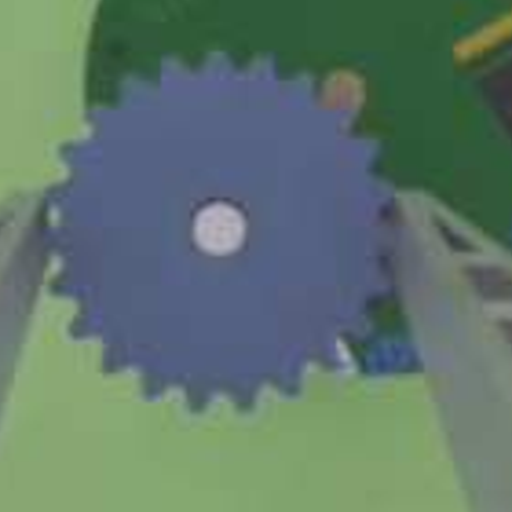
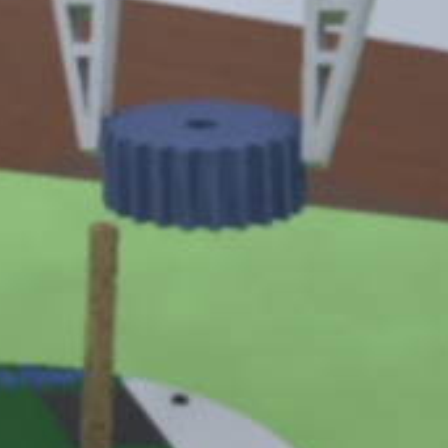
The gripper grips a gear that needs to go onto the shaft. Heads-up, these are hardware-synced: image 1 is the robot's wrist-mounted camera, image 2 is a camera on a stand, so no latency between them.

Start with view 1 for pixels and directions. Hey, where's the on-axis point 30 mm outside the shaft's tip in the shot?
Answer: [354, 58]

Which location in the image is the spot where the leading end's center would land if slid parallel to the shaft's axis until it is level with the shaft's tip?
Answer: [220, 229]

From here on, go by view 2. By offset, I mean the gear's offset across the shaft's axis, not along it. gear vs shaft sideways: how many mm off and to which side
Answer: 25 mm, right

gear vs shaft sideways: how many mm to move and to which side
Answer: 25 mm, left

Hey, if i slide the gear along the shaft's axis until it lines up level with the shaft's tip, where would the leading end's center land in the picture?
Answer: [203, 211]

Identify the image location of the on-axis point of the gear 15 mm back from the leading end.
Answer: [201, 144]

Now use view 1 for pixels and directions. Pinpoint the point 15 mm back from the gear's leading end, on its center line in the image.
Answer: [219, 227]

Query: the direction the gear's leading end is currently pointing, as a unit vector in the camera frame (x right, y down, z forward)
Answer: [0.00, 0.14, 0.99]

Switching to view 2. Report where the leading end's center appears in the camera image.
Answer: [203, 201]

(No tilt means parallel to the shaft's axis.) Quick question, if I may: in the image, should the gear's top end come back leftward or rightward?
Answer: It should come back 4° rightward.

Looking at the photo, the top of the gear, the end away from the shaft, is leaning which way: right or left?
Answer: left

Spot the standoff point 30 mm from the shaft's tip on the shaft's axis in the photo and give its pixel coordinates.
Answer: [109, 110]

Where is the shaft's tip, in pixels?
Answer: [104, 225]

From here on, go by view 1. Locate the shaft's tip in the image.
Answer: [343, 92]

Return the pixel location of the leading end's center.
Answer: [219, 229]

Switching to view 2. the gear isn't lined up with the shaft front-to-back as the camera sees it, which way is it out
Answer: back, away from the camera
